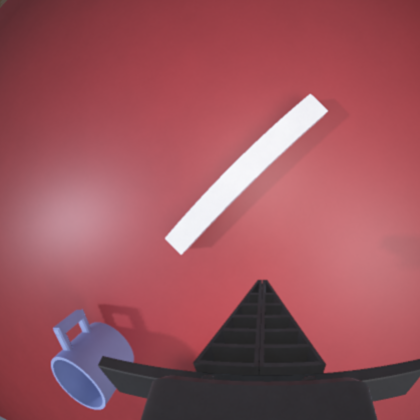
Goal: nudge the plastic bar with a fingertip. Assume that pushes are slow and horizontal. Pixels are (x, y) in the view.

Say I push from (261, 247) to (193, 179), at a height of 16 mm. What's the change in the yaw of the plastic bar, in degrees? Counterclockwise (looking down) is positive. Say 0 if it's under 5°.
-26
